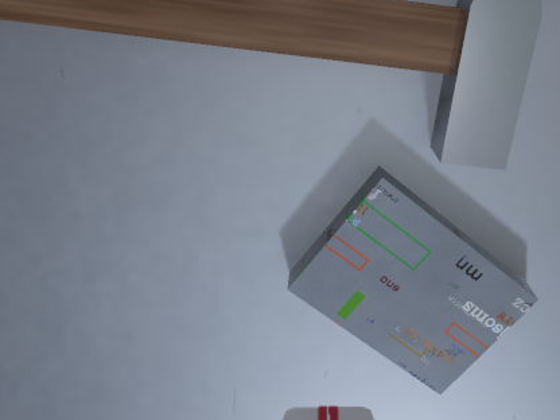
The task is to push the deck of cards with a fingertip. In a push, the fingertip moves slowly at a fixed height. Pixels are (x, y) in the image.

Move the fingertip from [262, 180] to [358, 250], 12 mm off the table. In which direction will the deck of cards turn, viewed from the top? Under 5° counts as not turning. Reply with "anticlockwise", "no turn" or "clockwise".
no turn

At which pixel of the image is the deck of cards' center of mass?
[411, 285]

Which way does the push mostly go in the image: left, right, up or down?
right
